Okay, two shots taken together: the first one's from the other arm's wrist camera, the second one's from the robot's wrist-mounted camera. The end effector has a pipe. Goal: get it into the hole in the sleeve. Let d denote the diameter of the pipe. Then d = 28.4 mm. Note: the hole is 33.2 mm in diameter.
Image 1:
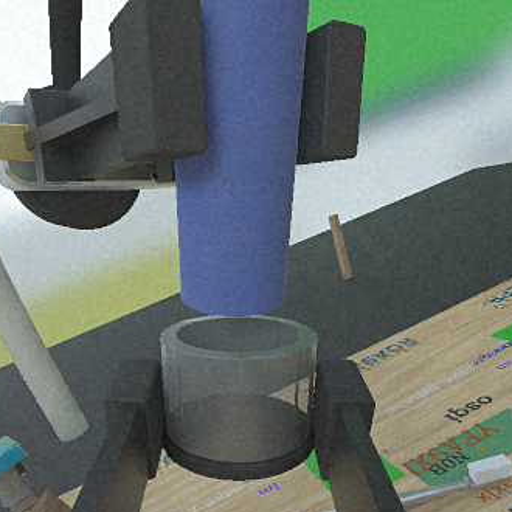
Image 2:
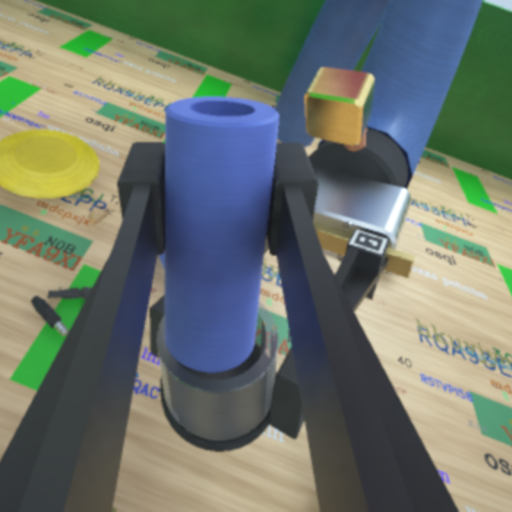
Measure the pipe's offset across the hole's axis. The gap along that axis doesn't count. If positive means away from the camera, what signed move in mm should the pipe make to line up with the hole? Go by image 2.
+7 mm
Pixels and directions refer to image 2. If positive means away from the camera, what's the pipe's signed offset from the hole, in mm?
-7 mm
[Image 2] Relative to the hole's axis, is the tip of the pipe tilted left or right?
Left
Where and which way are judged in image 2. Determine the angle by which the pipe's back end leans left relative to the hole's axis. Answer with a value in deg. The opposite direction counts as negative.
-5
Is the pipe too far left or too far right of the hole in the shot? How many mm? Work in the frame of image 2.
Left, 3 mm
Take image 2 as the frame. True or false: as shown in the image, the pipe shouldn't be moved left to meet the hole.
True
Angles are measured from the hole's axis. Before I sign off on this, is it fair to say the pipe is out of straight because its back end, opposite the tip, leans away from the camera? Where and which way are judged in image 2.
Yes
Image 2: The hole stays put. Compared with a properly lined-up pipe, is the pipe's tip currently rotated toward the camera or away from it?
The tip is rotated 9° toward the camera.
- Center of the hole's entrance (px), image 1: [238, 332]
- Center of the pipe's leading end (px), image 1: [233, 295]
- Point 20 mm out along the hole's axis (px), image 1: [239, 255]
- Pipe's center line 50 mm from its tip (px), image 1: [236, 74]
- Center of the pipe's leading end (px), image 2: [209, 334]
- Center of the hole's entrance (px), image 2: [217, 332]
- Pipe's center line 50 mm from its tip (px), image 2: [217, 190]
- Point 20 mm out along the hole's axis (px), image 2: [215, 291]
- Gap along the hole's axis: 8 mm
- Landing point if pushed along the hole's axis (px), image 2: [210, 351]
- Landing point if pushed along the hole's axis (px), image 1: [233, 325]
